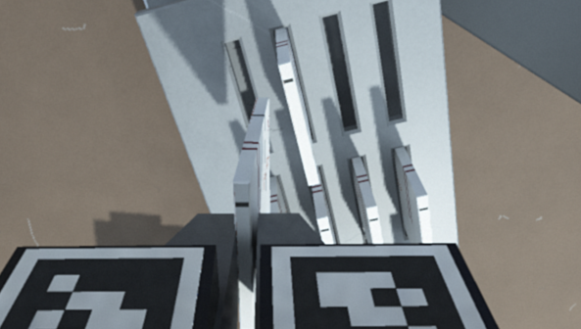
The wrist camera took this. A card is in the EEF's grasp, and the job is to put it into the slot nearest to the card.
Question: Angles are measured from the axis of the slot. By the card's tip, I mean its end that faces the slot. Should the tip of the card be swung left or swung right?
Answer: It should be swung left.

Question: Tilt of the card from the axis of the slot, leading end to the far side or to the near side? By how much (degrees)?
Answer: Far side, 3 deg

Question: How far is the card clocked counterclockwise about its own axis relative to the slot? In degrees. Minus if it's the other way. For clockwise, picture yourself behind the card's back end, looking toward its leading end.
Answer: -14

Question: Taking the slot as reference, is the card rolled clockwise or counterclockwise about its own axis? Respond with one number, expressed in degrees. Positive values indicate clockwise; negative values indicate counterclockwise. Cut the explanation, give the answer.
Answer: 14

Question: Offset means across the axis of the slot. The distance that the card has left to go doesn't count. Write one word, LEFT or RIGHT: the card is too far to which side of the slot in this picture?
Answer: RIGHT

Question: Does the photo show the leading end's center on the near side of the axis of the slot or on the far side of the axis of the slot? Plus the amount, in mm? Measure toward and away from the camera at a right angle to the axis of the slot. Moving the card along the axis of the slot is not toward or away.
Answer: Far side, 4 mm

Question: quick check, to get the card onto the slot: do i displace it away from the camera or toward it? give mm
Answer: toward the camera, 4 mm

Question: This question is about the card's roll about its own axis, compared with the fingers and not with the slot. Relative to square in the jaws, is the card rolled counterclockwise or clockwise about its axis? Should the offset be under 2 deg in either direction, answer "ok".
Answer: ok

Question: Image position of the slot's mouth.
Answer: (248, 100)

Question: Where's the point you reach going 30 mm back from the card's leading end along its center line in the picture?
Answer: (246, 254)

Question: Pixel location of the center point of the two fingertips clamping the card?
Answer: (248, 226)

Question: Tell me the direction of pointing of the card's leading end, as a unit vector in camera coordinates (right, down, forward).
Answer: [0.06, -0.51, 0.86]

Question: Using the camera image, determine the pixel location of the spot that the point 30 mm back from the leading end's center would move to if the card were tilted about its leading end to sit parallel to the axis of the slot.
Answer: (264, 263)

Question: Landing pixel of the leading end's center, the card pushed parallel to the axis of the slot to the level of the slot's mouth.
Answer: (263, 118)
